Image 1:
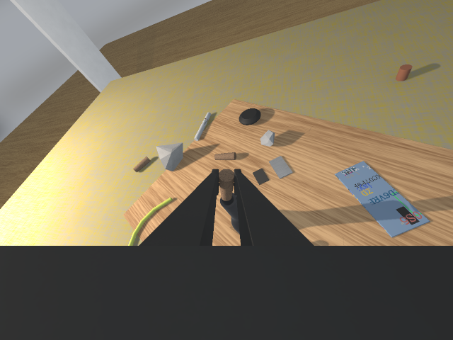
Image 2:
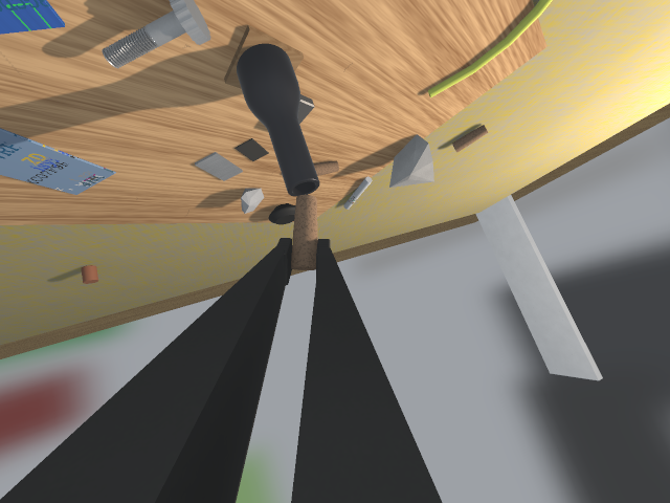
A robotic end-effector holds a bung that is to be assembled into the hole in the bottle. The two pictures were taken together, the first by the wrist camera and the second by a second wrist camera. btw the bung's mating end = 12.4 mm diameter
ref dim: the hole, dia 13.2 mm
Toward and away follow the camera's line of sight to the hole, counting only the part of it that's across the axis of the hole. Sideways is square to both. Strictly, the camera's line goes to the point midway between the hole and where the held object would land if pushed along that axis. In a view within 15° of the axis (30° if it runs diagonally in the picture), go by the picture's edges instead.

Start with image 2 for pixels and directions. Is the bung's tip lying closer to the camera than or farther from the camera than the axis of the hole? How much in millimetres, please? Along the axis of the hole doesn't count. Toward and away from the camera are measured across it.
Farther, 0.8 mm
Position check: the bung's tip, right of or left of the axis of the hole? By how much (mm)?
Left, 0.4 mm
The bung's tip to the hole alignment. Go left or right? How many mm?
Right, 0.4 mm
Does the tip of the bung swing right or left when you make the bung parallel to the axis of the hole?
Left
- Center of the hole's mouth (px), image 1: (227, 199)
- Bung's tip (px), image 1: (226, 196)
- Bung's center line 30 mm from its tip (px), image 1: (226, 179)
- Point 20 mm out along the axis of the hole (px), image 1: (220, 190)
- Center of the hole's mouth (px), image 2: (304, 188)
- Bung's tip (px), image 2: (306, 198)
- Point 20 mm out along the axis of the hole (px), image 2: (315, 223)
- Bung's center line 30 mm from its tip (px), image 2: (304, 255)
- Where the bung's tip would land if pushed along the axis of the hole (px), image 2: (303, 189)
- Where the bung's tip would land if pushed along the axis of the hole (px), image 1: (228, 198)
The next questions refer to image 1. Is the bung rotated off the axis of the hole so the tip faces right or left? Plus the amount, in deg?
Left, 17°
